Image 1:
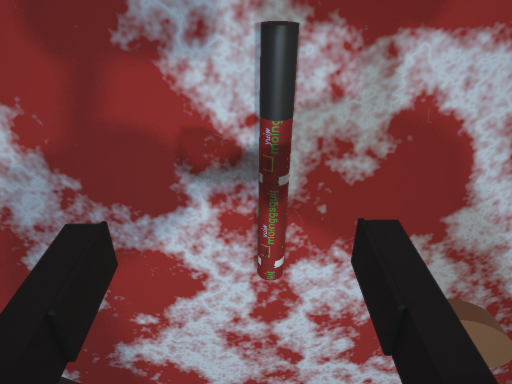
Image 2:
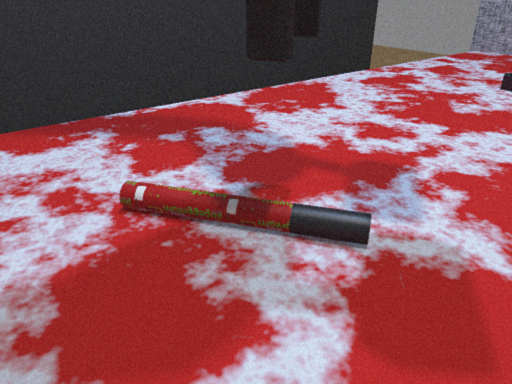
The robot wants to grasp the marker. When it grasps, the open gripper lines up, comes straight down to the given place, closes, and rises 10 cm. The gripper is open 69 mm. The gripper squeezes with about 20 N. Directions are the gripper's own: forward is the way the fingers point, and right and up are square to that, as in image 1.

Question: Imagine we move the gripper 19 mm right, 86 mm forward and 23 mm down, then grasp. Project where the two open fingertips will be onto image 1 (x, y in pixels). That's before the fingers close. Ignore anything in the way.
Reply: (210, 173) and (341, 171)

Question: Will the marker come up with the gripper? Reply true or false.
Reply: true
